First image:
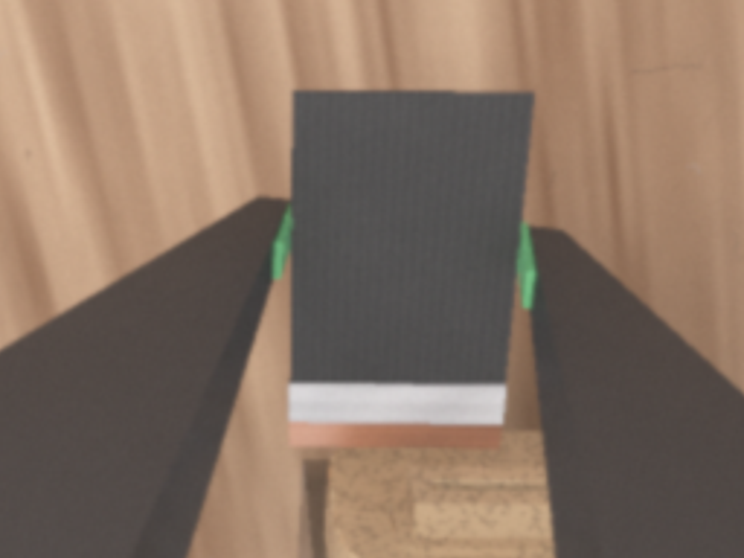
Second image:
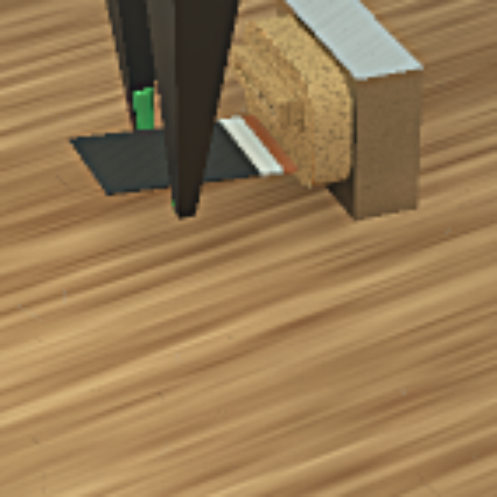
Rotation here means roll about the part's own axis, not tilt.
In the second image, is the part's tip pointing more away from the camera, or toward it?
Away
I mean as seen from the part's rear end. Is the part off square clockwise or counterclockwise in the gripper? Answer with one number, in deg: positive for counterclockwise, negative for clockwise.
8
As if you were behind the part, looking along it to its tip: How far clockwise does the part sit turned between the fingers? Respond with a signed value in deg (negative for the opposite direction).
-8
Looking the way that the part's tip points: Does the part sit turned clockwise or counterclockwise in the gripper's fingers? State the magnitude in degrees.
8° counterclockwise
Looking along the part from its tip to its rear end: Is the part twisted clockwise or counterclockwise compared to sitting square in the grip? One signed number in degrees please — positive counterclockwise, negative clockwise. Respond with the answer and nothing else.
-8
